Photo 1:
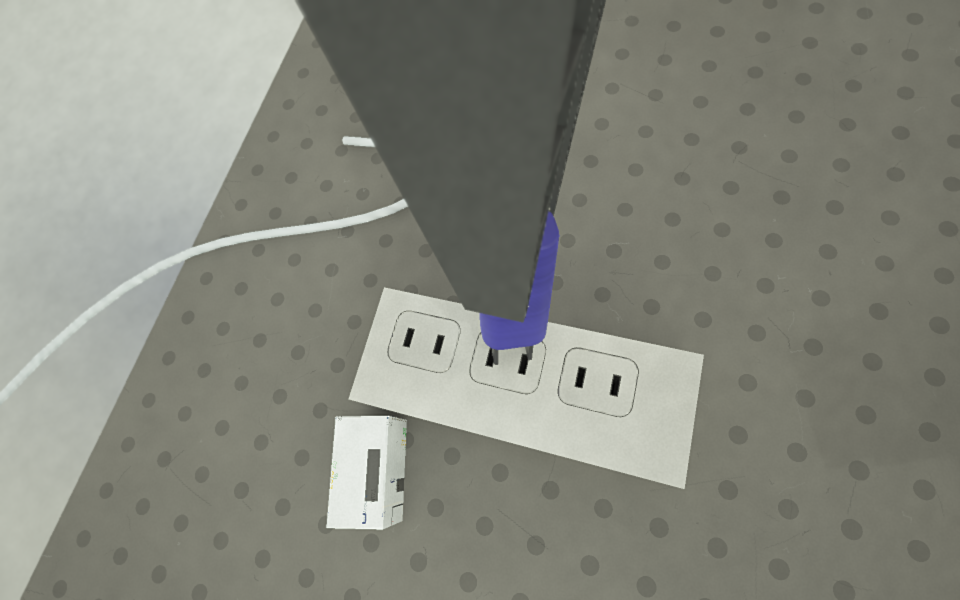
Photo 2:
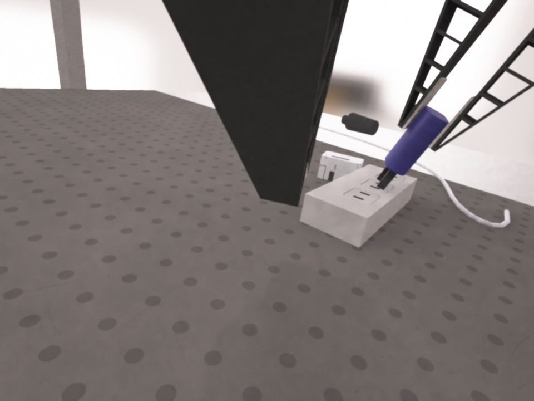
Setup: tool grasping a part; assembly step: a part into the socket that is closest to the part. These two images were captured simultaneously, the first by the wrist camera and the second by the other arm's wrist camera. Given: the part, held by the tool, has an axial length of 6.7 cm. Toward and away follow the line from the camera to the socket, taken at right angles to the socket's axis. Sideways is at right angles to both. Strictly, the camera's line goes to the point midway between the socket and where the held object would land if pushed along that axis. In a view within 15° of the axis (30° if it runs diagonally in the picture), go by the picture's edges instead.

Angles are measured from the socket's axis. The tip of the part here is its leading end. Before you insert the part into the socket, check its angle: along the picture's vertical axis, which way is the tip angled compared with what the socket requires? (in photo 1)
Down
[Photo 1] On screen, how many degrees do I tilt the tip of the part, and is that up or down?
20.5°, up
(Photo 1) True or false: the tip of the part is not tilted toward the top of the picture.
True
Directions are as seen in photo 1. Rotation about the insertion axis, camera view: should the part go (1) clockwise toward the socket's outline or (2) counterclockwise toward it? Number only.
1
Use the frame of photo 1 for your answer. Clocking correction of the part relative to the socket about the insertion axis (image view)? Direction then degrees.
CW 24.7 deg
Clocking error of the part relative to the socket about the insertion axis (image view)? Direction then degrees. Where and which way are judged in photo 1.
CCW 24.7 deg
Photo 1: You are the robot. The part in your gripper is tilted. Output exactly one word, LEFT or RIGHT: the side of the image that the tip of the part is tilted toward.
LEFT
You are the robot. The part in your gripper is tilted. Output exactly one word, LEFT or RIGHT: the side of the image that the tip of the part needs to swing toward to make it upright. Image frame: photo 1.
RIGHT
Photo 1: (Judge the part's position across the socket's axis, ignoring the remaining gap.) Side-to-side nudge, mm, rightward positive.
-1.9 mm
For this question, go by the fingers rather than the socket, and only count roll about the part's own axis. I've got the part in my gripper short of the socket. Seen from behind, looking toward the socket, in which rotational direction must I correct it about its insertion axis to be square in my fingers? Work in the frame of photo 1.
Clockwise
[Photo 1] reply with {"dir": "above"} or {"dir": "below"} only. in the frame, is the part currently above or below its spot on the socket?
{"dir": "above"}
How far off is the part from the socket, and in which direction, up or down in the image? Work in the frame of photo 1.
1.3 mm up
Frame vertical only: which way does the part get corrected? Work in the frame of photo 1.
Toward the bottom
